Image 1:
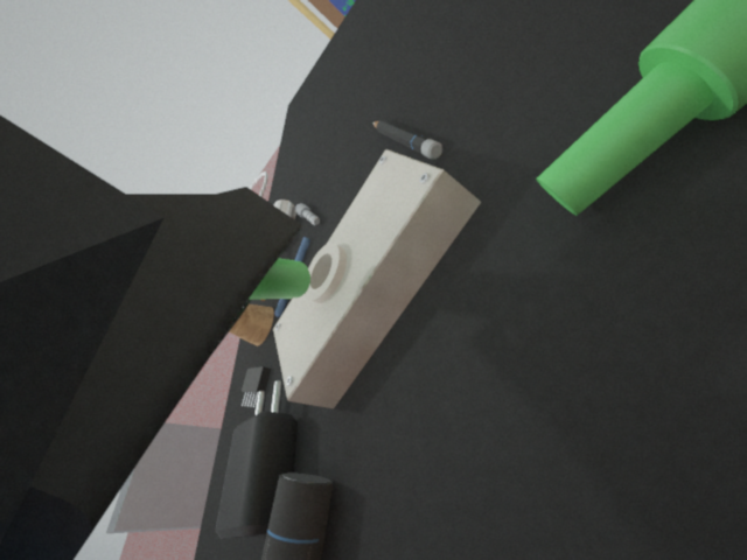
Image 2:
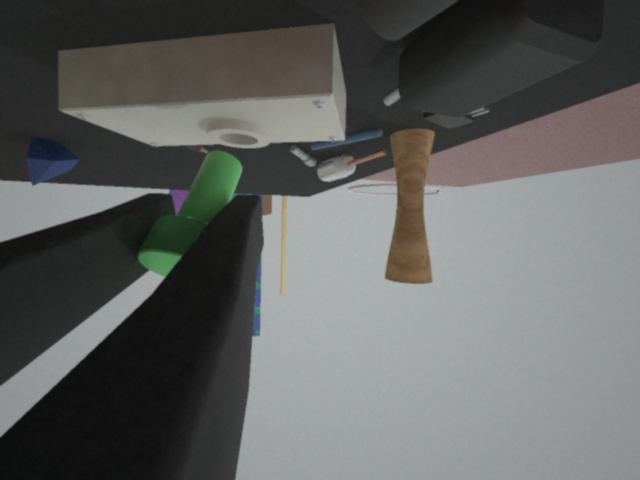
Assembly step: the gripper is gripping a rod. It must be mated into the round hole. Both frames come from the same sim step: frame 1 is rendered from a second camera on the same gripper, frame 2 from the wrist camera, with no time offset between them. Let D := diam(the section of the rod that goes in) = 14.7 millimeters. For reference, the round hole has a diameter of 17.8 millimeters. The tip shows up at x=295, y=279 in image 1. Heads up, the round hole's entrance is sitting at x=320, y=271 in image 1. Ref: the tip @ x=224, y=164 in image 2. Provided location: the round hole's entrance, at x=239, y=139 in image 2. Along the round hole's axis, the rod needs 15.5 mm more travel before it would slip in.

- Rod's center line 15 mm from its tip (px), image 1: x=268, y=277
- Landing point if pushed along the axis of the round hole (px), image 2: x=224, y=126
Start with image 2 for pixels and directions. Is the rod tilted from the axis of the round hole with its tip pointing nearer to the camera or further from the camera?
Further
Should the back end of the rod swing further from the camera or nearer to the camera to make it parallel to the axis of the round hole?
Further
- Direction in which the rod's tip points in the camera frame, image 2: [0.12, -0.83, 0.54]
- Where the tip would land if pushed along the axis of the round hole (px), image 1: x=327, y=292
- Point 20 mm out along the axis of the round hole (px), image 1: x=281, y=253
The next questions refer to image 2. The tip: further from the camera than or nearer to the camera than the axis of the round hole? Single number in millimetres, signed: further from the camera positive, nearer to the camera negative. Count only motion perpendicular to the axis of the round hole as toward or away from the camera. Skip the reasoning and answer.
-15.7
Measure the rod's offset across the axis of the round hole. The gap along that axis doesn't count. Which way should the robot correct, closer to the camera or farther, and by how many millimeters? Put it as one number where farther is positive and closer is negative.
+15.7 mm
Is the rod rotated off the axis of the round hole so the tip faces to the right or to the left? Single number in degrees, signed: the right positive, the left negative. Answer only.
15.7
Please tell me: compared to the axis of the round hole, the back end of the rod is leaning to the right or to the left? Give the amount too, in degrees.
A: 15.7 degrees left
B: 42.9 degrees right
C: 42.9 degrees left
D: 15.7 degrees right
A
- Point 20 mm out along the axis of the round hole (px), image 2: x=238, y=182
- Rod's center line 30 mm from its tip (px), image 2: x=198, y=224
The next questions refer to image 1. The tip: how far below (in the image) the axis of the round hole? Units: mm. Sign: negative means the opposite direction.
7.5
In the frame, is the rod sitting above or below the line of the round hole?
Below
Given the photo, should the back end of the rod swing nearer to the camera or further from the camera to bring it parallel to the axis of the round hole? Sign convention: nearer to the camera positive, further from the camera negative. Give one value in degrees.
-32.9
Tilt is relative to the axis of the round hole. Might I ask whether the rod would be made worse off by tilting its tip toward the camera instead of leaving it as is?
No
